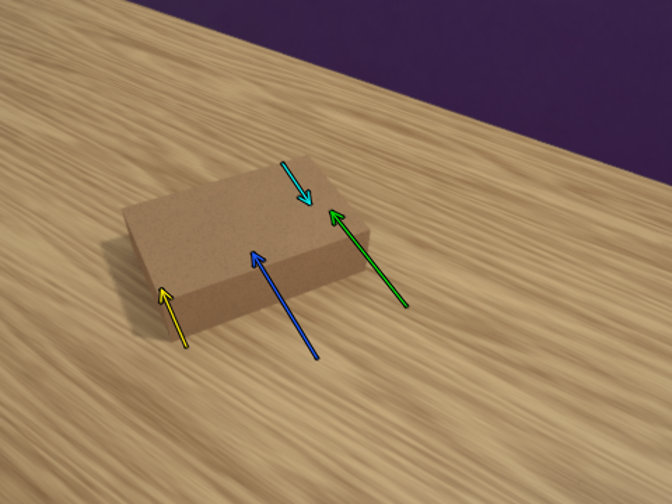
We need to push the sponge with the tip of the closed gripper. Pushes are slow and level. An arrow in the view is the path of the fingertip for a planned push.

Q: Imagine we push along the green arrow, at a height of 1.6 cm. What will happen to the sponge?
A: It slides, and turns counterclockwise by about 30° (seen from above).
